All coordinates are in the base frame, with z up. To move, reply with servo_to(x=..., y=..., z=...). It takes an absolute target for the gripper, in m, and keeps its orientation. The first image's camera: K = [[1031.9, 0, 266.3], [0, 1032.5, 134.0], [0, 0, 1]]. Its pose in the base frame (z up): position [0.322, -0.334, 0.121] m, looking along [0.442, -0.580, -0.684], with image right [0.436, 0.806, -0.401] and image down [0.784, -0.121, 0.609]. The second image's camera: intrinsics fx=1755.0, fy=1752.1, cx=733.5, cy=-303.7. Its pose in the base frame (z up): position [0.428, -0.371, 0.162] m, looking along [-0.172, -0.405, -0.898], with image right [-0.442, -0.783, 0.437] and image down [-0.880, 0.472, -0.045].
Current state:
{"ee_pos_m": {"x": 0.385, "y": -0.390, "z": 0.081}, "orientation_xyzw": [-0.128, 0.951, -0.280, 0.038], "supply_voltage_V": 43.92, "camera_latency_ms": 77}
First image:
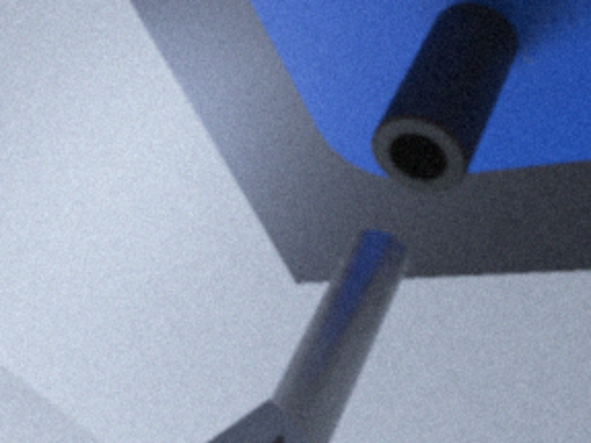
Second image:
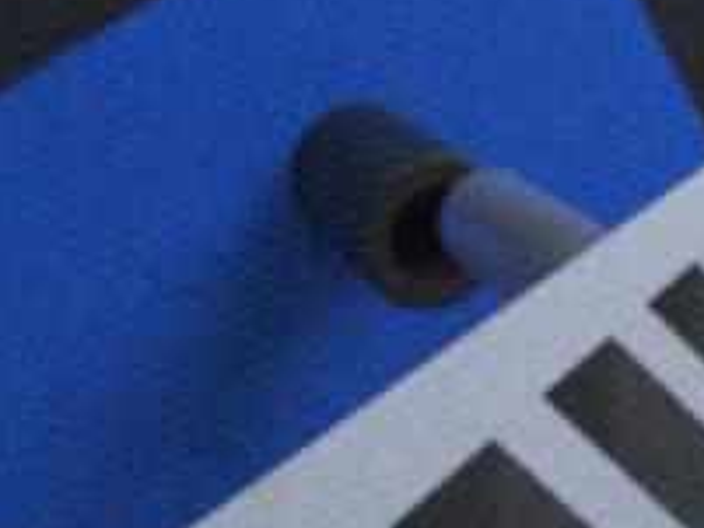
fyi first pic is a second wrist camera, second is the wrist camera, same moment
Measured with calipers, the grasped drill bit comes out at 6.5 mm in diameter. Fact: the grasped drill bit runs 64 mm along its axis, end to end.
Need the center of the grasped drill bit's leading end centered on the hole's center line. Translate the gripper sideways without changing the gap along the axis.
servo_to(x=0.382, y=-0.388, z=0.081)
